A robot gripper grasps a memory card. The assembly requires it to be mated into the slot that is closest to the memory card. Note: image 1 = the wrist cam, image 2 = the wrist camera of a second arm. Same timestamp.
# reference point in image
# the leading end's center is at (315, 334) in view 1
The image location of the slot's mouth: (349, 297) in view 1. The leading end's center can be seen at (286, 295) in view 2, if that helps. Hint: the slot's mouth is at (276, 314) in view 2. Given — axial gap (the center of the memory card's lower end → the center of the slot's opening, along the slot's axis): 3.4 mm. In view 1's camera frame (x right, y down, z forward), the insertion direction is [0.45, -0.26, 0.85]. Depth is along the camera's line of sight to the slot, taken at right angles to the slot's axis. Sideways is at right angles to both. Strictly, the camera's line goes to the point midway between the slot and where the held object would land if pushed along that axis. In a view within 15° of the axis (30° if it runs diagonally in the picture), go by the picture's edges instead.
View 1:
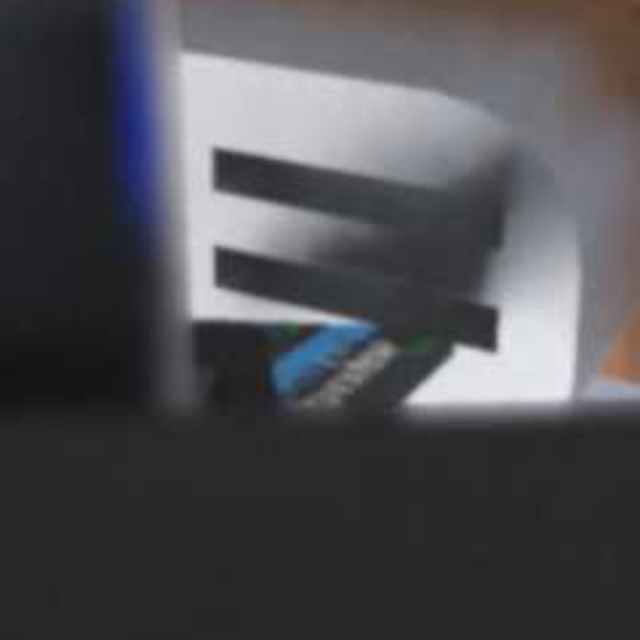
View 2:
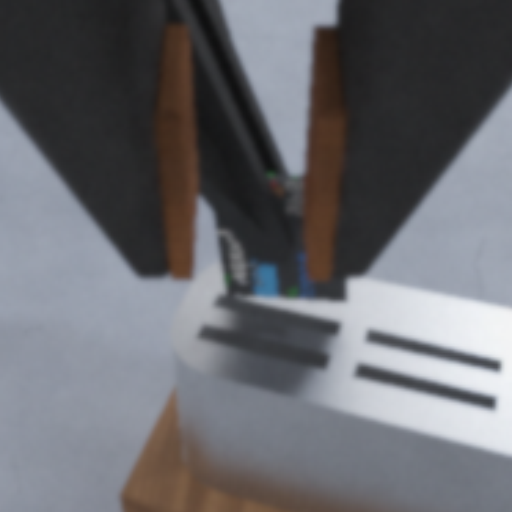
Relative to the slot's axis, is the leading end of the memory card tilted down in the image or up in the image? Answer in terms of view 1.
Down
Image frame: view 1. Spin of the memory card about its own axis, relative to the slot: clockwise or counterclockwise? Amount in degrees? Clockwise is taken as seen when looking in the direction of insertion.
10° counterclockwise
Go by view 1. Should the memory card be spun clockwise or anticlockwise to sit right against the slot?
clockwise
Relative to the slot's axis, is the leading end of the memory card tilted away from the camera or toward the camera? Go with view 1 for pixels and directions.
Away
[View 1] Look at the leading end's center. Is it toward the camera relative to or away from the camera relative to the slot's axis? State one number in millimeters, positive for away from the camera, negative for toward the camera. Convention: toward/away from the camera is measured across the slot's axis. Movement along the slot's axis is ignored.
+2
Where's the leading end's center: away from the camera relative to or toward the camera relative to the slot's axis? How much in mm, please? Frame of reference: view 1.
2 mm away
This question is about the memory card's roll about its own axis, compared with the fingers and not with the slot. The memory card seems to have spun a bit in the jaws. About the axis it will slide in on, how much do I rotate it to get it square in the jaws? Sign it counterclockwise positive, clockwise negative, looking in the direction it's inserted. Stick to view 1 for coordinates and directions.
-8°
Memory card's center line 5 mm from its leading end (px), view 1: (287, 354)
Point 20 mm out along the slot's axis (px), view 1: (222, 409)
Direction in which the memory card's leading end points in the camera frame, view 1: [0.42, -0.15, 0.90]
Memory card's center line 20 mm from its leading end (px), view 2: (281, 225)
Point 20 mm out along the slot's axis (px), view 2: (277, 237)
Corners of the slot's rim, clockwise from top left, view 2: (218, 292), (343, 321), (338, 336), (211, 306)
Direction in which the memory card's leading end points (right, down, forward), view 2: [0.08, 0.72, 0.69]
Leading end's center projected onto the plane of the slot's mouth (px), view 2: (286, 308)
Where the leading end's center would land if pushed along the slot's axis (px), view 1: (334, 317)
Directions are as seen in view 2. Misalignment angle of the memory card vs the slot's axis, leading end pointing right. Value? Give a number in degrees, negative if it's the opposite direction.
+4
